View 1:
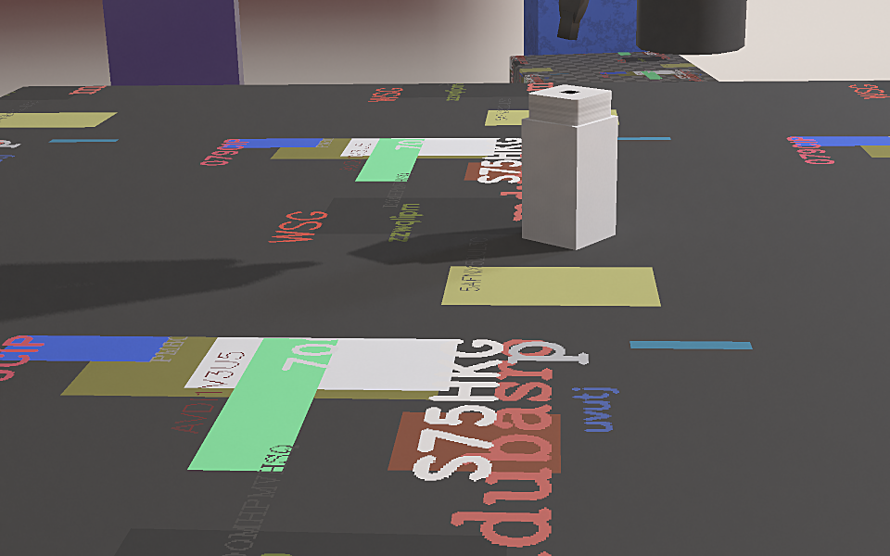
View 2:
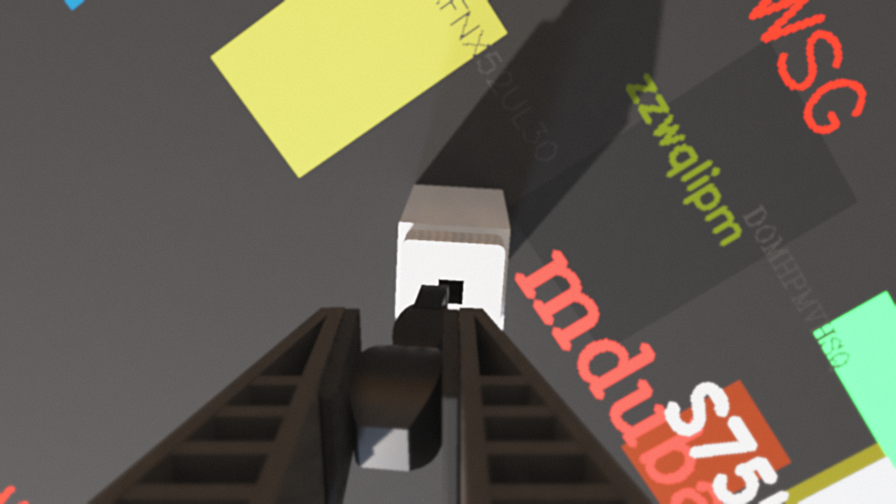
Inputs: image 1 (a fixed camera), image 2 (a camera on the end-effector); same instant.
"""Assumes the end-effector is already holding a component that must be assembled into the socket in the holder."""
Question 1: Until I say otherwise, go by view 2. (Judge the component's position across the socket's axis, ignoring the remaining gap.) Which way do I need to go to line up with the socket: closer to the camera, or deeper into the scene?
Deeper into the scene.
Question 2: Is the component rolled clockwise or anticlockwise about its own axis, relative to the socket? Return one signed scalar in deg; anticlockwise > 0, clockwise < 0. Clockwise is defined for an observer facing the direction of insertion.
3.1
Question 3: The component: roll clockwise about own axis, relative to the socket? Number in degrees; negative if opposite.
-3.1
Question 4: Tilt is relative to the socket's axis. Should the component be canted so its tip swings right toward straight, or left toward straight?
Left
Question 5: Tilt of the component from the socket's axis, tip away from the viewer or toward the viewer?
Toward
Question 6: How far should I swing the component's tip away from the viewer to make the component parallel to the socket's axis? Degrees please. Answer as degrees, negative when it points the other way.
8.8
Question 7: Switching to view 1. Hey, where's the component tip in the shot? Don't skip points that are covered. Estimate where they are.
(566, 38)
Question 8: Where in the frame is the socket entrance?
(570, 92)
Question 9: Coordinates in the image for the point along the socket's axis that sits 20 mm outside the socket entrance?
(570, 24)
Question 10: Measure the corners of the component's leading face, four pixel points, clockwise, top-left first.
(556, 37), (564, 37), (576, 40), (569, 39)
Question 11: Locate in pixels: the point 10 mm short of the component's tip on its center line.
(573, 4)
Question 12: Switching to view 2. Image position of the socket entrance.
(450, 291)
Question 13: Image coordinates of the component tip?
(435, 296)
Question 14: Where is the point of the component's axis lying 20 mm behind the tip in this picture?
(411, 364)
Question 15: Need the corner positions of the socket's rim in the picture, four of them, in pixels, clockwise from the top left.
(438, 279), (464, 280), (462, 304), (437, 303)
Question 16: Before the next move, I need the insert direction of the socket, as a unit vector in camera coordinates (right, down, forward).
[0.03, -0.27, 0.96]
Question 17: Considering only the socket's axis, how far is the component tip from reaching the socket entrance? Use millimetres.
16.7 mm
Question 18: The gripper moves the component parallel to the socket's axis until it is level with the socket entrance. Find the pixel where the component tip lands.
(439, 265)
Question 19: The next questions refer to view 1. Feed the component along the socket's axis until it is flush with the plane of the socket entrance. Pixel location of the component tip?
(566, 95)
